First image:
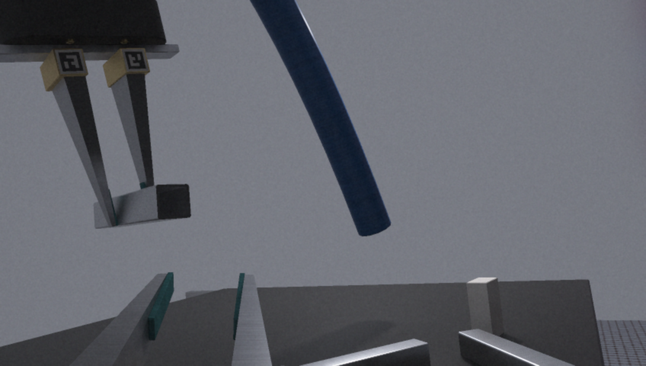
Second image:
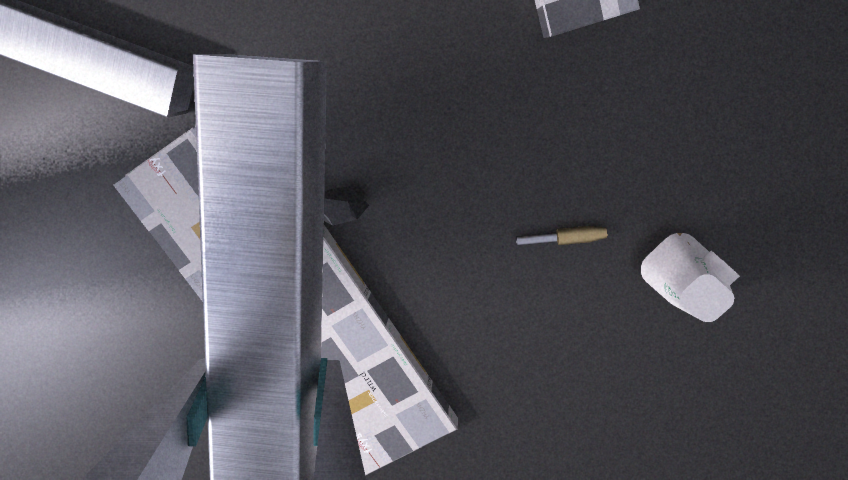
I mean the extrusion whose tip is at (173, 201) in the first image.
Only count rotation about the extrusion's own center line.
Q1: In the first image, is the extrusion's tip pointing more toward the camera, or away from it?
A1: toward
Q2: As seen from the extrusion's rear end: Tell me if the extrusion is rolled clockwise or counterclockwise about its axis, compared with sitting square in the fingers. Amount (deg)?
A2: counterclockwise, 10°
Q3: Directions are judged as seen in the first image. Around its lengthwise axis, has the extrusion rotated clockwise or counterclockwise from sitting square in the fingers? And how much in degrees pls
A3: clockwise, 10°
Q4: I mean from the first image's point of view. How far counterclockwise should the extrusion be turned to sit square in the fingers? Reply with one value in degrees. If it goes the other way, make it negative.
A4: 10
